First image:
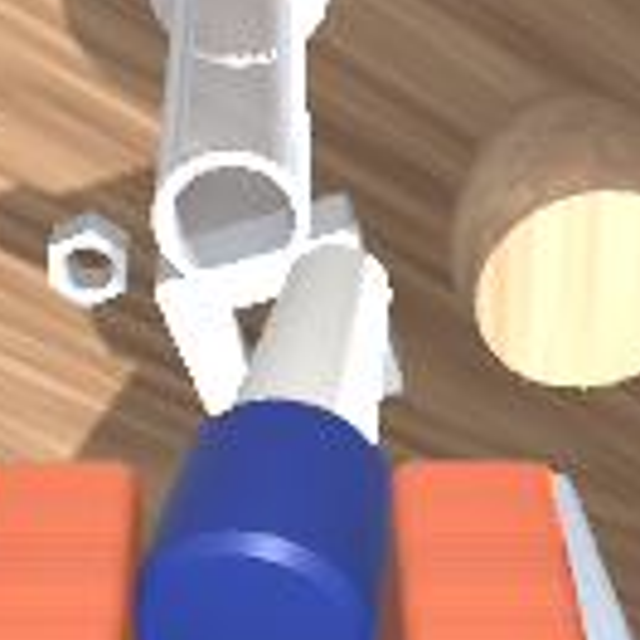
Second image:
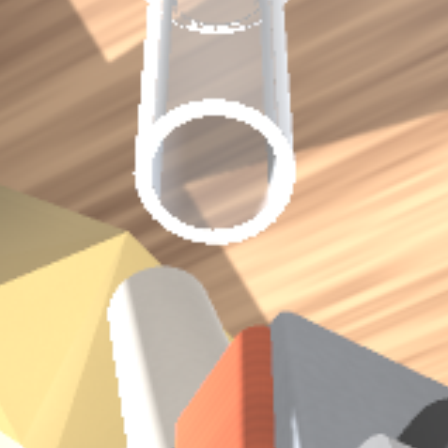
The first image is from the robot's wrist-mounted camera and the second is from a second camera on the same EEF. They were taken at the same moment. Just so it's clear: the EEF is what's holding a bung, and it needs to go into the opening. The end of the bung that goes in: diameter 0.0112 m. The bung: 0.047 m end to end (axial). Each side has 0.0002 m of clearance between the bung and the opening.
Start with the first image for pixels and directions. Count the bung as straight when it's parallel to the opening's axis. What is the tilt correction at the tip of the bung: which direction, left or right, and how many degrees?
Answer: Left, 9°

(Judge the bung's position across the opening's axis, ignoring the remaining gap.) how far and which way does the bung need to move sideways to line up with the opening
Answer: 9.2 mm left

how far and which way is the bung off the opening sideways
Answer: 9.2 mm right

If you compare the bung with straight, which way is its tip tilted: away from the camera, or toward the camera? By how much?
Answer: Away from the camera, 7 degrees

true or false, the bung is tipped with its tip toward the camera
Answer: false

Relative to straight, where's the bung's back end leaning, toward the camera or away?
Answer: It's leaning toward the camera.

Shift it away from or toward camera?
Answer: Toward

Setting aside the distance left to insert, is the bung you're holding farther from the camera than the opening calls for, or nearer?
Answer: Farther

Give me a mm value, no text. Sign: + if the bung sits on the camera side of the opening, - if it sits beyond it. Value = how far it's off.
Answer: -0.6
